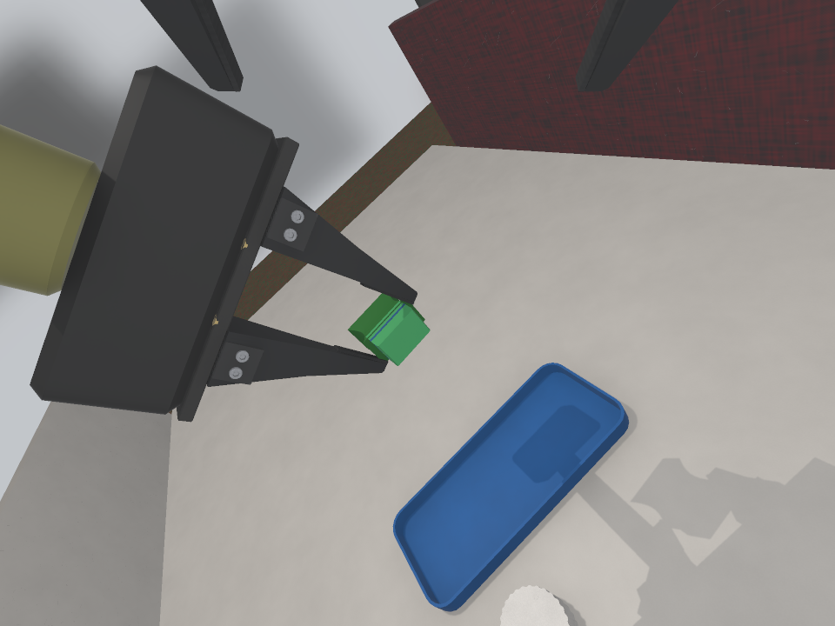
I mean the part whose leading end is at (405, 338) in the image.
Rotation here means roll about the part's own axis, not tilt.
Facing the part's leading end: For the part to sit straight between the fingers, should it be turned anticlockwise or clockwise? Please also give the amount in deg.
23° anticlockwise
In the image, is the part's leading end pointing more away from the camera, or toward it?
Toward
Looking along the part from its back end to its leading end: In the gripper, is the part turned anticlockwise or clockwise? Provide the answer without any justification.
Anticlockwise
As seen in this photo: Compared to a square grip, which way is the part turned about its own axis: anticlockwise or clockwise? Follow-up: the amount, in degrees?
23° clockwise
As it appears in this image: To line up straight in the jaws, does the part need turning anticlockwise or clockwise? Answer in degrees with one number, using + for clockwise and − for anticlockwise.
-23
